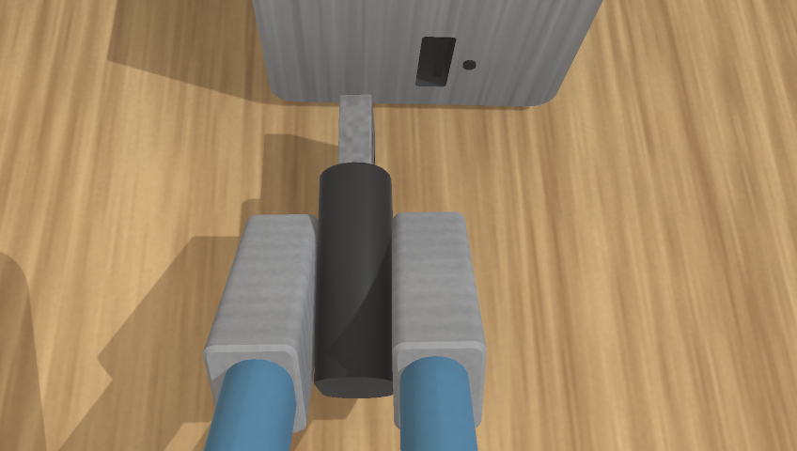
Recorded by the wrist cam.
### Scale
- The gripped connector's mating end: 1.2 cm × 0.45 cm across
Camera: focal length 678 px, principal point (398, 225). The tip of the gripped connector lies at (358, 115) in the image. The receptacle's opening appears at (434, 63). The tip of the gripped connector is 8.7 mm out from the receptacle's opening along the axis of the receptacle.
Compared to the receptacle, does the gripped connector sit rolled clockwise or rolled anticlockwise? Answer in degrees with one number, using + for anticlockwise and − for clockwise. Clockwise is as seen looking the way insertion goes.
4
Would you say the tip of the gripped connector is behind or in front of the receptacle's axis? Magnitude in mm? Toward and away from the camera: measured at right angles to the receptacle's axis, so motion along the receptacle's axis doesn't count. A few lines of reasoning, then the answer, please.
Leading end at (358, 115), receptacle at (434, 63)
Gap along the axis ≈ 8.7 mm
Pushed straight in, it lands at (358, 65)
Its miss has a component of 1.4 px away from the viewer
Scale that way ≈ 3.95 px/mm
Offset = 1.4 / 3.95 = 0.4 mm
Answer: 0.4 mm behind
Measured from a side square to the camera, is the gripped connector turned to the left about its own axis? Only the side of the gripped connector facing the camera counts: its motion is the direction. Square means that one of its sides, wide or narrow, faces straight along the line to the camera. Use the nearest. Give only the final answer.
yes
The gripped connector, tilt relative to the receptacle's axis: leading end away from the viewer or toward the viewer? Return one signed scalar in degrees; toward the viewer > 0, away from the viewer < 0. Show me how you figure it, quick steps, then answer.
If it were straight, the gripped connector would be seen about 59° from end-on
It's seen about 59° from end-on
Its back end leans 59 - 59 = 0°
Answer: 0
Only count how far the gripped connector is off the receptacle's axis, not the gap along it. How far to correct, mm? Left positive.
-11.5 mm
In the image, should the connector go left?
No
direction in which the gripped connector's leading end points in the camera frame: [-0.01, -0.93, 0.37]
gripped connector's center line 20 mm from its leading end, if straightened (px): (357, 243)
